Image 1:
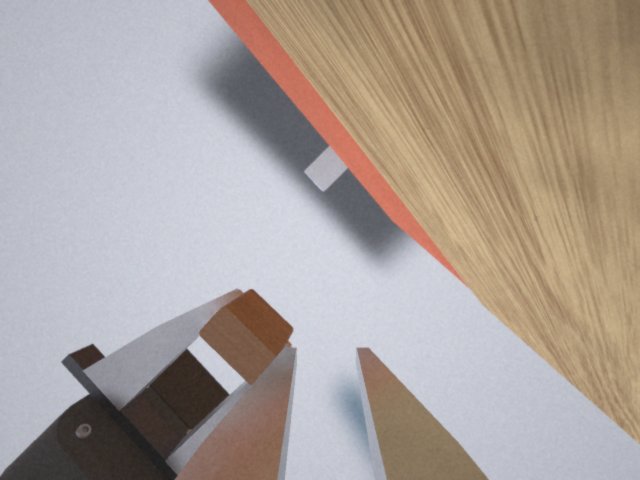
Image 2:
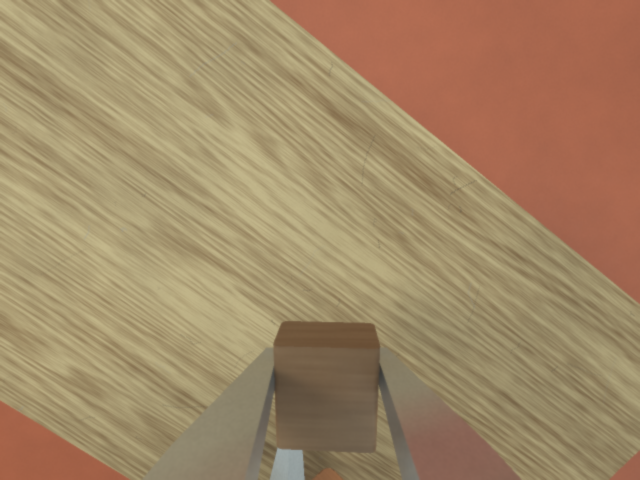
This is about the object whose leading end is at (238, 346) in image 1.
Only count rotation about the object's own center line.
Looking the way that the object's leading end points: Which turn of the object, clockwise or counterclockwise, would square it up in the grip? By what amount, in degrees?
3.0° counterclockwise
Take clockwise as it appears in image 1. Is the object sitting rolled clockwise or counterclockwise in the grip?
counterclockwise
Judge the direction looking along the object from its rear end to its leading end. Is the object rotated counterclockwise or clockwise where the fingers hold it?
clockwise
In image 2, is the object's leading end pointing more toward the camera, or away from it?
away
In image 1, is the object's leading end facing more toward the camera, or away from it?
toward
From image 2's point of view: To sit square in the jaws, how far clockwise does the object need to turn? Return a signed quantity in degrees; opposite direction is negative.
-3.0
